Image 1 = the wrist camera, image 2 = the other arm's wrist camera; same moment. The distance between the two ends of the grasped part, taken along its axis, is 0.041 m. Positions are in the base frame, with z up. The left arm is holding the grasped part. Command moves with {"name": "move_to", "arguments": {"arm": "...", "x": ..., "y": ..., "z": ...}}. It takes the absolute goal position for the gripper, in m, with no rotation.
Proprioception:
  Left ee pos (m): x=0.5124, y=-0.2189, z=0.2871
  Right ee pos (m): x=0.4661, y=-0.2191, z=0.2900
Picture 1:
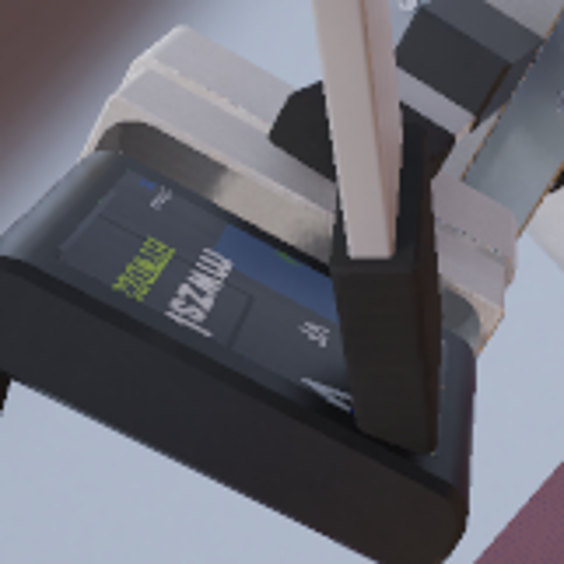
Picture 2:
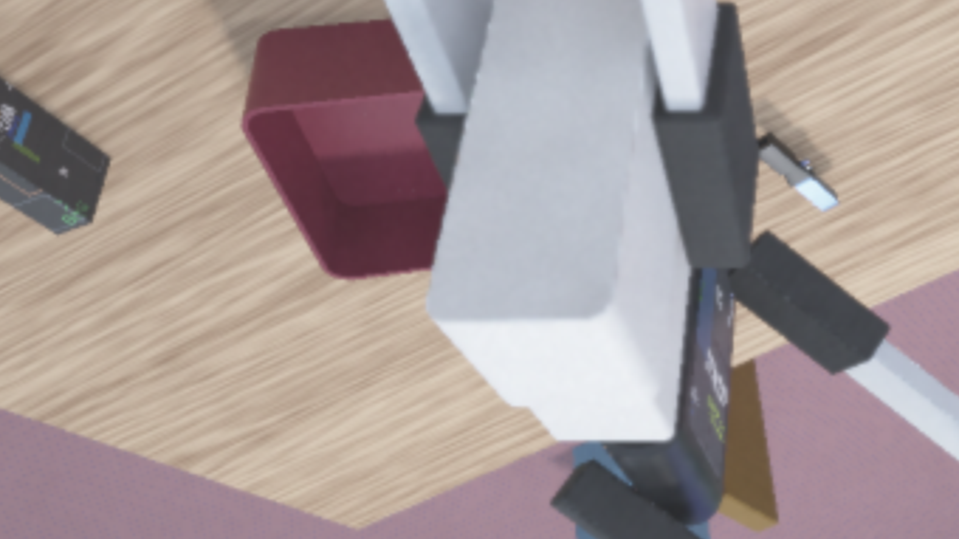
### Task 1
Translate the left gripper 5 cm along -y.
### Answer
{"name": "move_to", "arguments": {"arm": "left", "x": 0.5124, "y": -0.2689, "z": 0.2871}}
